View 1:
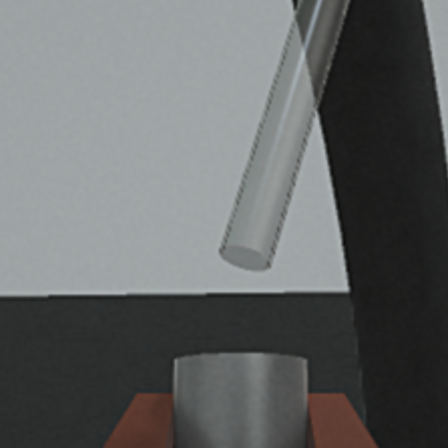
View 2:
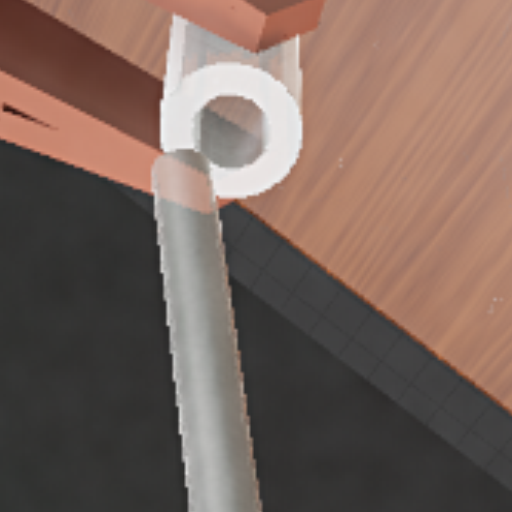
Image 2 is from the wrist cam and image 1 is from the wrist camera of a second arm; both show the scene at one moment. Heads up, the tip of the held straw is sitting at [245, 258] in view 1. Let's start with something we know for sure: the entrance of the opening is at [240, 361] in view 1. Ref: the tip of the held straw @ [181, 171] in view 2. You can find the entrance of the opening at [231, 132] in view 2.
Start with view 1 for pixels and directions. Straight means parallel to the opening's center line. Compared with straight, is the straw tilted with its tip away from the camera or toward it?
It's tilted with its tip toward the camera.
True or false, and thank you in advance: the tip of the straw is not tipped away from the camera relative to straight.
True
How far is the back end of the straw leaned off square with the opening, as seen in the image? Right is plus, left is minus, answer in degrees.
16°
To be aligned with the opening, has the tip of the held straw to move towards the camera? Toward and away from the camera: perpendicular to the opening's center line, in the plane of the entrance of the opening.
No
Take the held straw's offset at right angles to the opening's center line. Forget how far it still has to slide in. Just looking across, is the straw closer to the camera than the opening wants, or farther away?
closer
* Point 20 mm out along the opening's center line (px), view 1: [240, 191]
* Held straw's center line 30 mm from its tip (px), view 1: [310, 45]
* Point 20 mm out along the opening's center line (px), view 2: [227, 222]
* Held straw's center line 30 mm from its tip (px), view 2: [212, 412]
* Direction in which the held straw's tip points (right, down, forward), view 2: [-0.13, -0.84, 0.53]
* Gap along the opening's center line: 10.9 mm
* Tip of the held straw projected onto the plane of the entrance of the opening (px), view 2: [186, 124]
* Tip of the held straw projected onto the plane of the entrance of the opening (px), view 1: [245, 356]
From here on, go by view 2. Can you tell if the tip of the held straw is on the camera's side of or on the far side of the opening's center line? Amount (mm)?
Camera's side, 0.4 mm
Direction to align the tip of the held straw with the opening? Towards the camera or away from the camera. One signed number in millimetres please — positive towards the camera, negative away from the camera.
-0.4
